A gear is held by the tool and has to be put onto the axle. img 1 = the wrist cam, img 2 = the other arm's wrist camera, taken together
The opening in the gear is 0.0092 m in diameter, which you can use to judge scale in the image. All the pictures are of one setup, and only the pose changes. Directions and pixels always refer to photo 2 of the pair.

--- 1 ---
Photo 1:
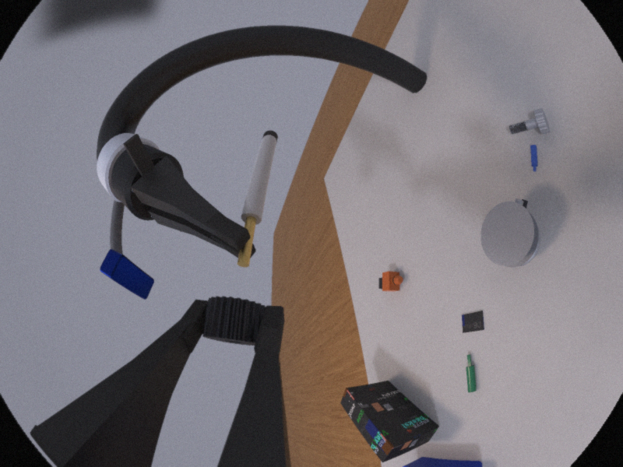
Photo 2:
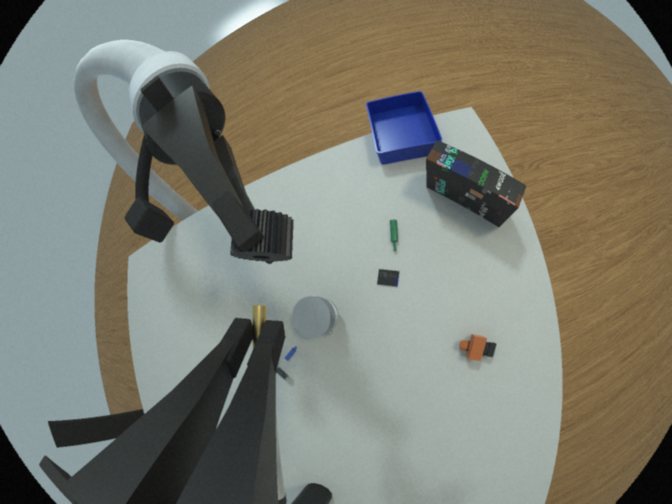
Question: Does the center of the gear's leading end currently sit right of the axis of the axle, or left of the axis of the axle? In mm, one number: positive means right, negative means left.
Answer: 0.0

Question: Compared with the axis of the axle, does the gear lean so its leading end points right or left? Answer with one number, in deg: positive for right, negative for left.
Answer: 0

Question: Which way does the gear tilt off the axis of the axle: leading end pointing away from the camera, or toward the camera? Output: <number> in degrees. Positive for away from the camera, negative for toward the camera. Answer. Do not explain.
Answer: 0
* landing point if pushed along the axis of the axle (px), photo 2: (259, 305)
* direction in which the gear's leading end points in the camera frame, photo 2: [0.00, 0.98, -0.21]

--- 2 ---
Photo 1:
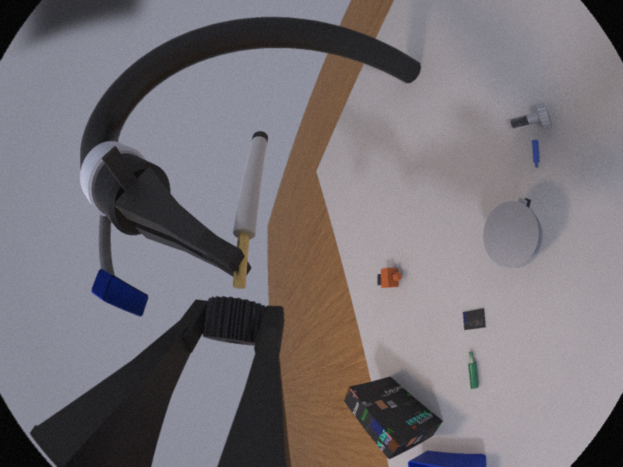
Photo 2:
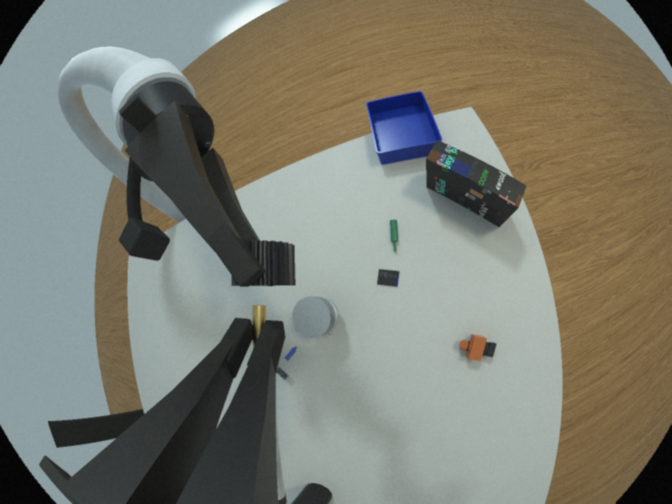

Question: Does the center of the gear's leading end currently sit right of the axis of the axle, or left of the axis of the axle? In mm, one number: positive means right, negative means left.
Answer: 1.9

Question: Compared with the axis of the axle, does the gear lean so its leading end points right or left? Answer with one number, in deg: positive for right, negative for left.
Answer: 3

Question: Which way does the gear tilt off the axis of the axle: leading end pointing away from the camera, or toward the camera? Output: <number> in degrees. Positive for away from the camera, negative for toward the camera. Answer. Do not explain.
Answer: 2
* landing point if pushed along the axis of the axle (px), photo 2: (263, 305)
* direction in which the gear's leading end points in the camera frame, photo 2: [0.04, 0.99, -0.16]
